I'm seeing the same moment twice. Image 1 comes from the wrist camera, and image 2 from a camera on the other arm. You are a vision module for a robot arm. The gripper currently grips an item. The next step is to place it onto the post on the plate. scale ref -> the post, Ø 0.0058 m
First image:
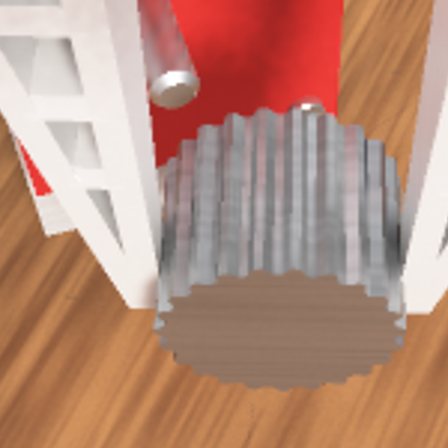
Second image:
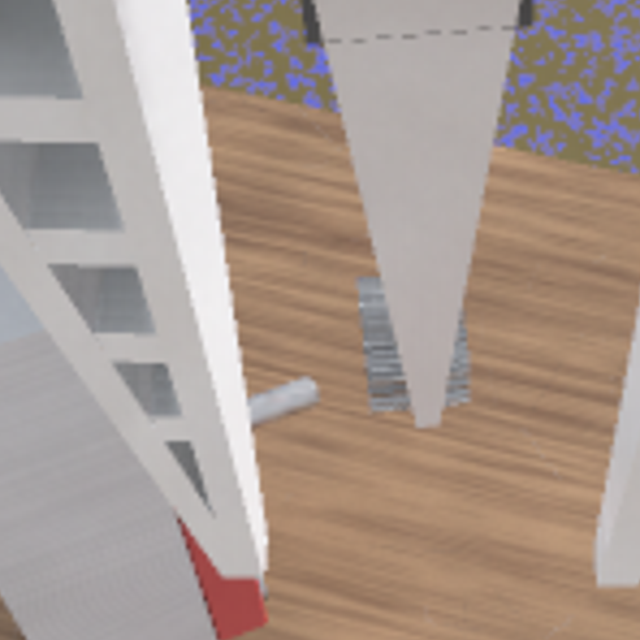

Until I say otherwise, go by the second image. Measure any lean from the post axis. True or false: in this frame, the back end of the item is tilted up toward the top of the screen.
False
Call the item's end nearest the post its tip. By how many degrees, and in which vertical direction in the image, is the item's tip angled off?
14° up
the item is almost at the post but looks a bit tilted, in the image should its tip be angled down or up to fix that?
its tip should be angled down.
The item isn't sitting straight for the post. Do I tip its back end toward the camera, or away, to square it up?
Away
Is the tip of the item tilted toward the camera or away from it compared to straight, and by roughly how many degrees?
Away from the camera, 12°
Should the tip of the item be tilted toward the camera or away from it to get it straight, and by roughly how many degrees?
Toward the camera, 12°
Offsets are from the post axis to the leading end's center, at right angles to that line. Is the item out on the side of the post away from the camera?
Yes
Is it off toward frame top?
Yes
